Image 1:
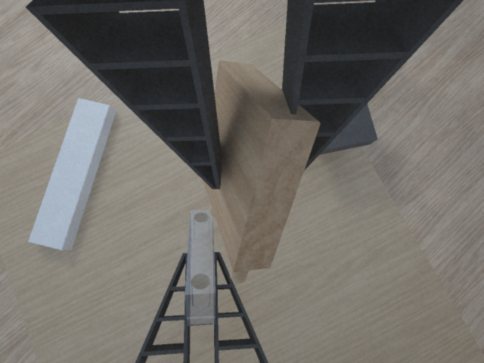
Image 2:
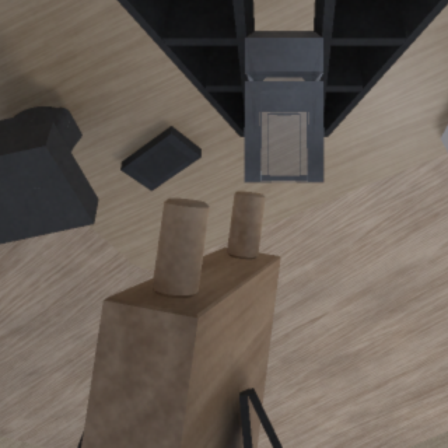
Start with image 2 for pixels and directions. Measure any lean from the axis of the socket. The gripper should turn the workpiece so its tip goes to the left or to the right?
So the tip goes to the left.
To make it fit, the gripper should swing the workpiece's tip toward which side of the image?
Left
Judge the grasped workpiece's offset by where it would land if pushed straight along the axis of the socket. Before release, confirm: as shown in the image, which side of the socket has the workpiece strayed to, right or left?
Left
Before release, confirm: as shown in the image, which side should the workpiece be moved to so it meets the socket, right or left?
Right
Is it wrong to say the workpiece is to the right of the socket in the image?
Yes
